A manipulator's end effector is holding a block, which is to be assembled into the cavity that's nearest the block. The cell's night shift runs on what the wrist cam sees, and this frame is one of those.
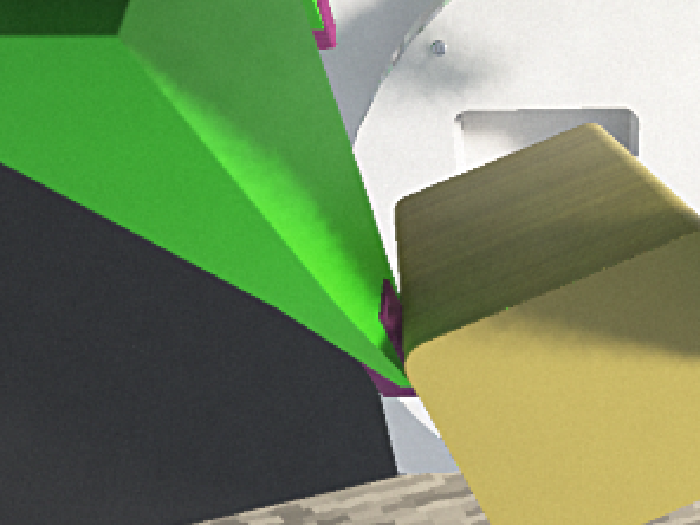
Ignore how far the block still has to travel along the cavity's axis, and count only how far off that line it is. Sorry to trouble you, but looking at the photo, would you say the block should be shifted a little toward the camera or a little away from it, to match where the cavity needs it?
away
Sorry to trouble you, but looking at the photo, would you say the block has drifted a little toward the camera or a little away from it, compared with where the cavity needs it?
toward
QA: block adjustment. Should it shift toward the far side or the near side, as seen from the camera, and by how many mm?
Far side, 8 mm
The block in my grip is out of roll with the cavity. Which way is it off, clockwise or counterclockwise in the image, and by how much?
Counterclockwise, by 17°.
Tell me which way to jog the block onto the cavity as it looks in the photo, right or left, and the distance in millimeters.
Right, 5 millimeters
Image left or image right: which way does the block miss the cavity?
Image left
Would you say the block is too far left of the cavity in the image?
Yes
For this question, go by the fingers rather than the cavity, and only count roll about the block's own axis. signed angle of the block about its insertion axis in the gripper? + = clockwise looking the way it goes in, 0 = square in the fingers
-18°
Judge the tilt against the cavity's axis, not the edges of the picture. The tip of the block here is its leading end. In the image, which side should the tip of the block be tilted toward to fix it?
Right
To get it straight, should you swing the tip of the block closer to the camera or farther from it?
closer
